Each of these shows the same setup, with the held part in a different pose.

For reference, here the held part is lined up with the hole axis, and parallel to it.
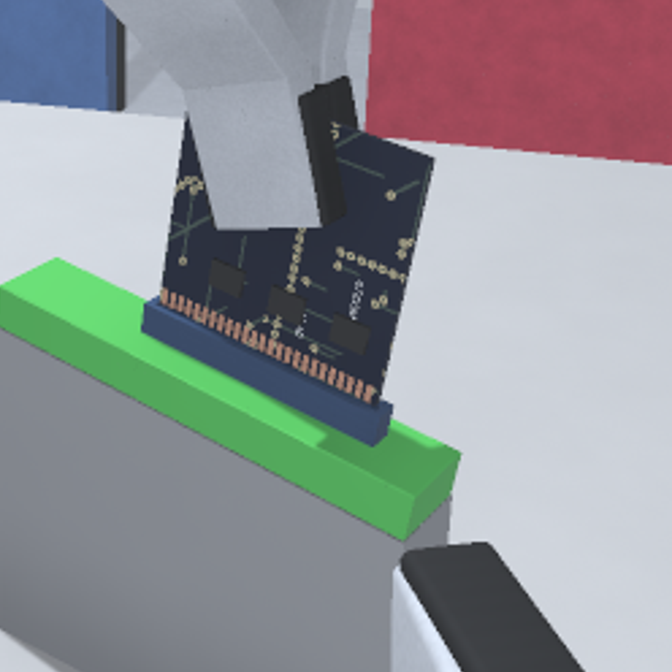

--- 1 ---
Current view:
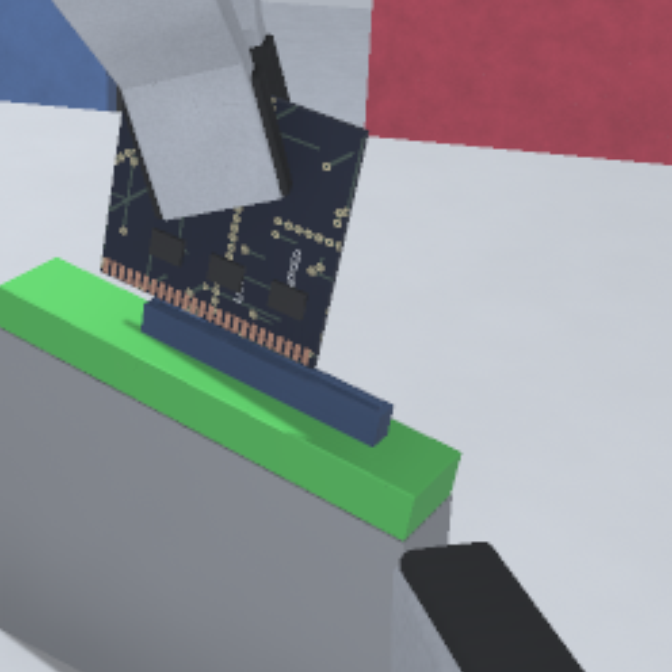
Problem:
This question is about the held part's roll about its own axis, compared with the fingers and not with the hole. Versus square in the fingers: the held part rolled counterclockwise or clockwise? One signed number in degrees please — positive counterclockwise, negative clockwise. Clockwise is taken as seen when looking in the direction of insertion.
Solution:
-22

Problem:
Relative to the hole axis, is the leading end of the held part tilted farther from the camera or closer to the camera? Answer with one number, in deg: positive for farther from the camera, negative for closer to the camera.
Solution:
2

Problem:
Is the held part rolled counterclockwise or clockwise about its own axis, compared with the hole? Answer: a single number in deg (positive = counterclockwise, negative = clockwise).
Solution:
4
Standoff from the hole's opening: 0.08 cm

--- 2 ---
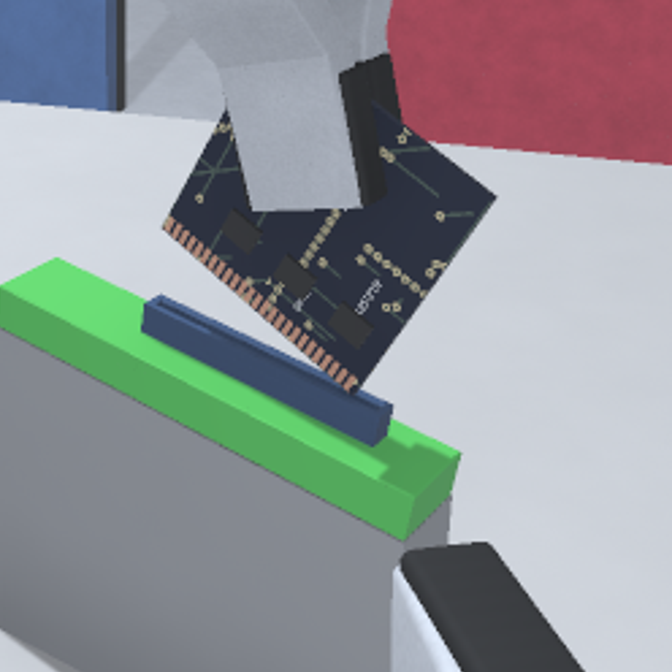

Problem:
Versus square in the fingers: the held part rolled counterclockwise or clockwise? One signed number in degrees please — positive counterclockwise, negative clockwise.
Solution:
0

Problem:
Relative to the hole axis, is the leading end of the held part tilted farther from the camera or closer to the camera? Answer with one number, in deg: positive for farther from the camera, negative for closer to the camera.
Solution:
8

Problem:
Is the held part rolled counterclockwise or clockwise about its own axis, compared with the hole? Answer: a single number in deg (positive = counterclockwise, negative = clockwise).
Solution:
0
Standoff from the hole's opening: 0.86 cm
